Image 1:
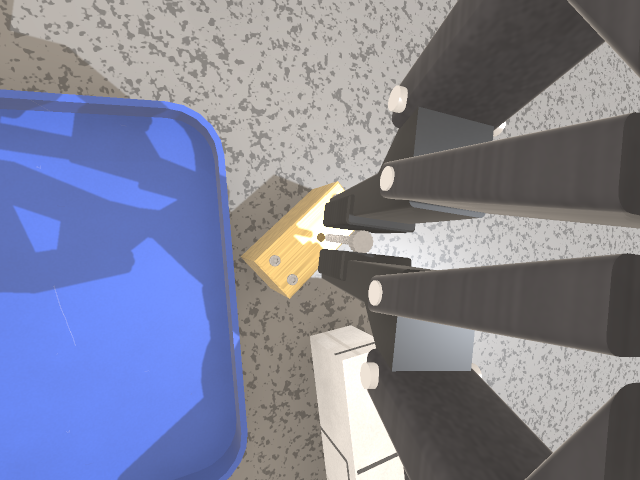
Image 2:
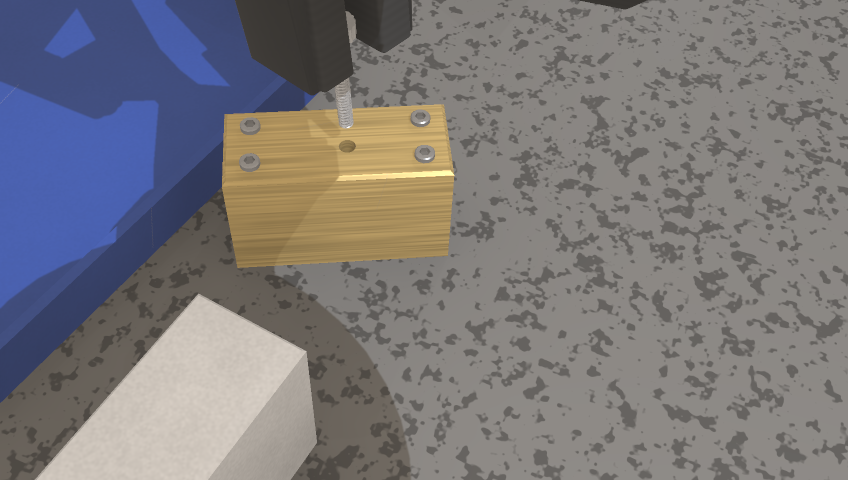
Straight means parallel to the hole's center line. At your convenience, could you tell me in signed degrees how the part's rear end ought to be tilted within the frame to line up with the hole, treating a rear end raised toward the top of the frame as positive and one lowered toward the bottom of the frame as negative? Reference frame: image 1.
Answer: +2°
